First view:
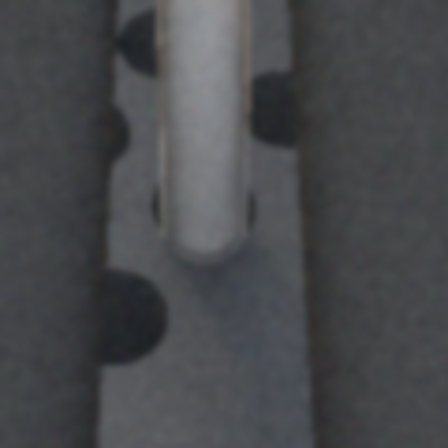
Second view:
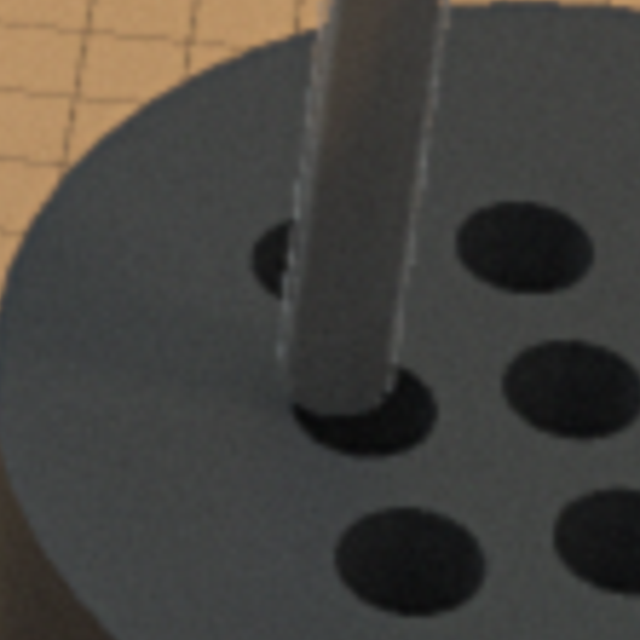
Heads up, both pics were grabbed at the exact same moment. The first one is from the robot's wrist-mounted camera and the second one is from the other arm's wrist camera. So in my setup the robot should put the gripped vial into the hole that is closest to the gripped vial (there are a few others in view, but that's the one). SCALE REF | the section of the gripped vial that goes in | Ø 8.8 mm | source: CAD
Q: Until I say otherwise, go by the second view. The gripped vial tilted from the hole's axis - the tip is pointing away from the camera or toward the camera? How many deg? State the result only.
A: 3° toward

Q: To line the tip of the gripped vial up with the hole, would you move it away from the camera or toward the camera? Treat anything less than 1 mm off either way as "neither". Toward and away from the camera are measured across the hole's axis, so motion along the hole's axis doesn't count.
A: Toward

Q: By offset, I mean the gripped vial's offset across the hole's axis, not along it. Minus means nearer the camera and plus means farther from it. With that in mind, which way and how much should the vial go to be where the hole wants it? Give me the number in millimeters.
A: -2.0 mm

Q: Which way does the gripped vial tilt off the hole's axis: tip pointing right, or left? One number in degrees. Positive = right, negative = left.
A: -1
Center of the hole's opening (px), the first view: (204, 206)
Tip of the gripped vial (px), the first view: (204, 229)
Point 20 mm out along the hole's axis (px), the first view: (215, 66)
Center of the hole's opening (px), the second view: (364, 407)
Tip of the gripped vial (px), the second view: (333, 380)
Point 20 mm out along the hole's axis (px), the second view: (387, 200)
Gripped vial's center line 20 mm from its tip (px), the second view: (362, 164)
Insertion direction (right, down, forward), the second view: [-0.07, 0.78, 0.63]
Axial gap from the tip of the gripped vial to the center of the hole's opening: 0.4 mm
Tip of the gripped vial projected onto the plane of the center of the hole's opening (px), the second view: (333, 384)
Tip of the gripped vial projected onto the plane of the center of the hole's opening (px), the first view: (204, 232)

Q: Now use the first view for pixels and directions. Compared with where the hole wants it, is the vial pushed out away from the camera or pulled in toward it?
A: Pulled in

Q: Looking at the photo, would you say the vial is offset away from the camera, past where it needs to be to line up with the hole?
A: No
